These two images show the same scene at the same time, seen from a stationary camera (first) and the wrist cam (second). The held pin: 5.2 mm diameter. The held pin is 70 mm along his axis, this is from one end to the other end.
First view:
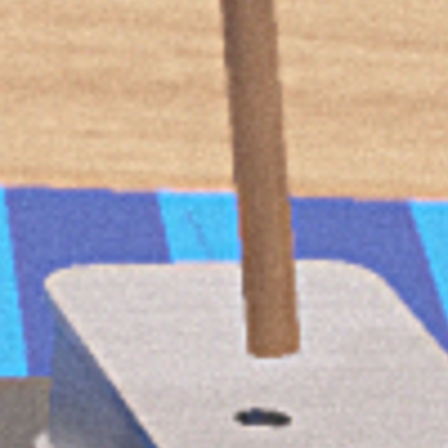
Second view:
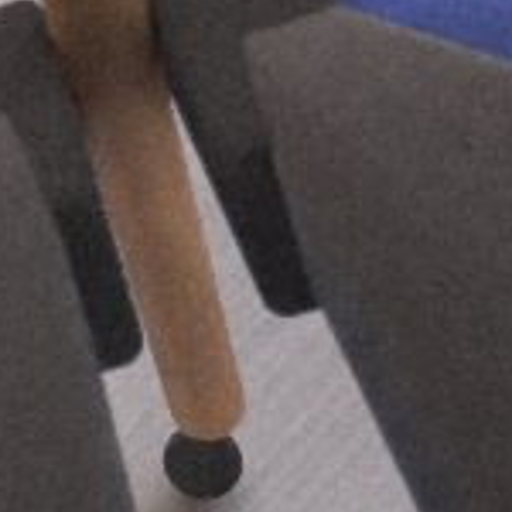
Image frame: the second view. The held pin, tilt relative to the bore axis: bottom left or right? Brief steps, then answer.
Bottom at (207, 403)
30 mm back along its center line: (146, 186)
If it were straight, that would be at (227, 170)
The difference has a component of 79.6 px left
At about 17.32 px/mm, that's 79.6 / 17.32 = 4.6 mm
Its back end leans asin(4.6 / 30) = 9° that way, so its bottom points right
So: right
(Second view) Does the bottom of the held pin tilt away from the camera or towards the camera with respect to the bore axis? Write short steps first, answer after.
Bottom at (207, 403)
30 mm back along its center line: (146, 186)
If it were straight, that would be at (227, 170)
The difference has a component of 22.9 px towards the camera
At about 14.76 px/mm, that's 22.9 / 14.76 = 1.6 mm
Its back end leans asin(1.6 / 30) = 3° that way, so its bottom points away from the camera
So: away
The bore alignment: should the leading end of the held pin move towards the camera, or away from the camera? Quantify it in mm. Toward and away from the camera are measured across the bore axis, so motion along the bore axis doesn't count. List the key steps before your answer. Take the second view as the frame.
The second view: bottom at (207, 403), bore at (202, 460)
The first view: bottom at (274, 350), bore at (262, 418)
Let g be the gap along the axis, d the offset away from the second view's camera, and s the offset to the right in the second view
s ≈ 0.0 mm
In the second view it looks 3.8 mm out along the axis: 0.42 g + 0.91 d = 3.8
In the first view it looks 6.7 mm out along the axis: 0.94 g + 0.27 d - 0.21 s = 6.7
Solving: g = 6.8 mm, d = 1.0 mm
So: towards, 1.0 mm
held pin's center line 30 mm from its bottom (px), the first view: (251, 49)
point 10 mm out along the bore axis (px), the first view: (270, 322)
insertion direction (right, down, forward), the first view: [-0.04, 0.90, 0.43]
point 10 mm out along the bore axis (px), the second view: (208, 396)
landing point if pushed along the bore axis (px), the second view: (203, 447)
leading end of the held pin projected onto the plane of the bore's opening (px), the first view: (268, 416)
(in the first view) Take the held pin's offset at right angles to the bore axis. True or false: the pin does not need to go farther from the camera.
True
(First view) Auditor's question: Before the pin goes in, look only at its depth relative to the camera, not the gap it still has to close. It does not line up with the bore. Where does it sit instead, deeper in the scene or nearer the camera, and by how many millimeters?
Deeper in the scene, 0.8 mm
